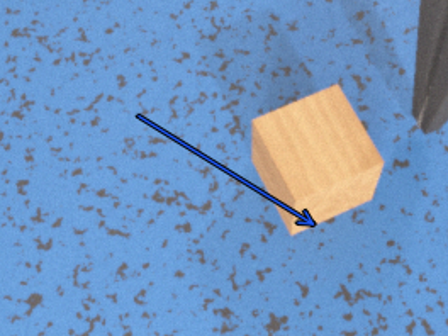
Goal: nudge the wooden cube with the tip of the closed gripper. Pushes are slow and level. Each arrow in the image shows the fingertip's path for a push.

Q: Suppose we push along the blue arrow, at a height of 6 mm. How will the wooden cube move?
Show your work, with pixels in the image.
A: The push goes from (138, 115) to (312, 224).
In the image, it goes mostly right.
The center of mass is at (313, 161). Projected to the push's height, it's at (312, 171).
The push's line passes below the center of mass.
Pushing right, below the center of mass, turns it counterclockwise.
Answer: It slides, and turns counterclockwise by about 20° (seen from above).
